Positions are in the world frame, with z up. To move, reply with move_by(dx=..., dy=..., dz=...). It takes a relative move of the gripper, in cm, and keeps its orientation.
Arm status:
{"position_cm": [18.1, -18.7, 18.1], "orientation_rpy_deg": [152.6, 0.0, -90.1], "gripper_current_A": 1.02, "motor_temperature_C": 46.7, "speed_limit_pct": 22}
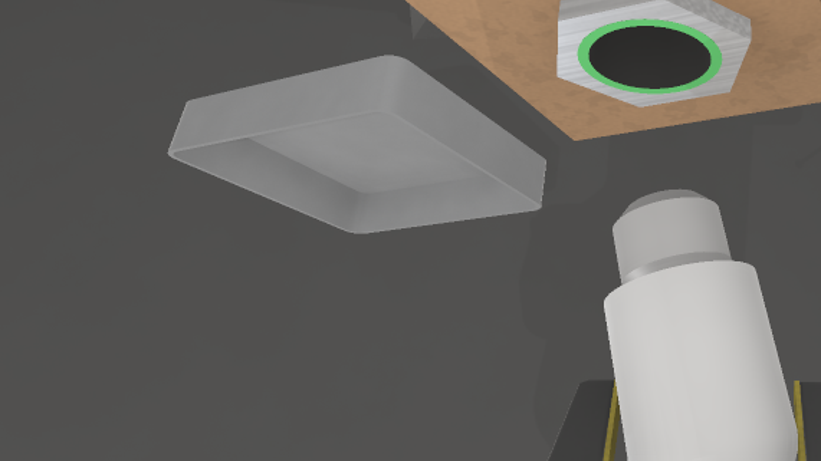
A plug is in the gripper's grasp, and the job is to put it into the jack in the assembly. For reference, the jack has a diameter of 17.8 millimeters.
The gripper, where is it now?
[18.1, -18.7, 18.1]

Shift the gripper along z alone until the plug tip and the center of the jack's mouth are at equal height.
move_by(dx=0.0, dy=0.0, dz=-1.4)

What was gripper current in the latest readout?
1.02 A

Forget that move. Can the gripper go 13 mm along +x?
move_by(dx=1.3, dy=0.0, dz=0.0)
